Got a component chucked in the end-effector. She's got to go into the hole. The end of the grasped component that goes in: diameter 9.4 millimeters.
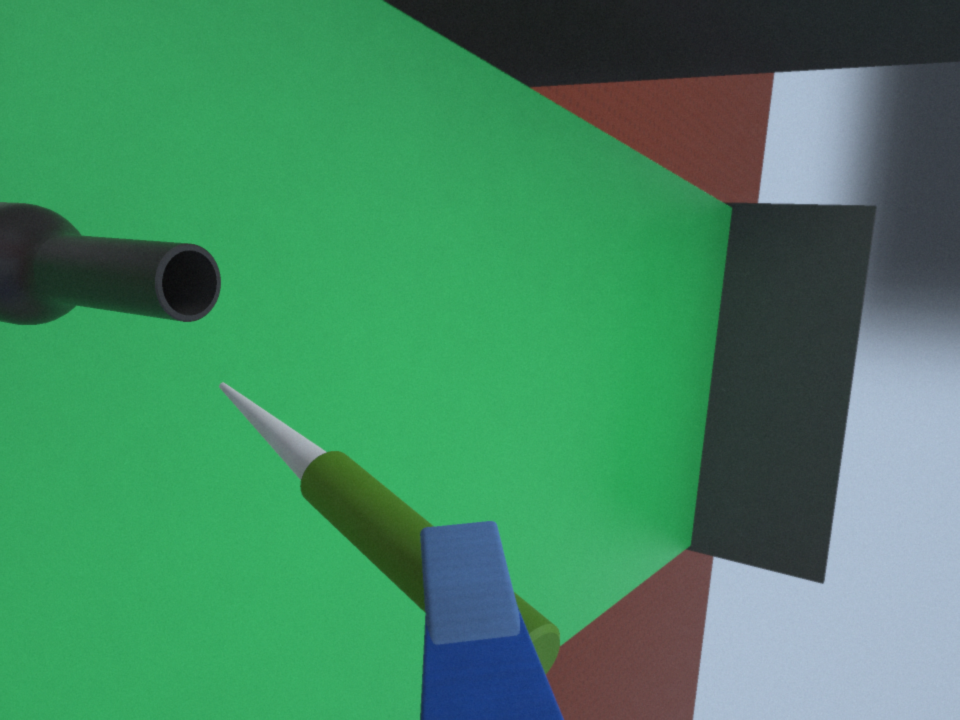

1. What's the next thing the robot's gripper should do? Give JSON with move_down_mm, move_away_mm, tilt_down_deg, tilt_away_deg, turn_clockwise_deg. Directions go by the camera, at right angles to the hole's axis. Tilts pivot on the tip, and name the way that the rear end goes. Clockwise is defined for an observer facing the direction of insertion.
{"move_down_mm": -26.1, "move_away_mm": -13.6, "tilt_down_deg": -16, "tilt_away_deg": 12, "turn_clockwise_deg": 0}
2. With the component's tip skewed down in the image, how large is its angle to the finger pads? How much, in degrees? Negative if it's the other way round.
-9
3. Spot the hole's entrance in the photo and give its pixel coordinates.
(190,283)
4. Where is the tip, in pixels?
(222,385)
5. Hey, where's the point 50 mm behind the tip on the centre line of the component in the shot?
(314,466)
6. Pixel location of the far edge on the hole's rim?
(216,289)
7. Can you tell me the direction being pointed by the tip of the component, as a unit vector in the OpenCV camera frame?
[-0.66, -0.37, 0.66]
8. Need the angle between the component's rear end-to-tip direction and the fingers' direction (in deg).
36°
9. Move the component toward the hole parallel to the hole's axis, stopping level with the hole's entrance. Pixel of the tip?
(215,384)
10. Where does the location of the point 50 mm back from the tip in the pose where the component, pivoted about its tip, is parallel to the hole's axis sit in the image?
(361,414)
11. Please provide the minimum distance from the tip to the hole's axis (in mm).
29.4 mm
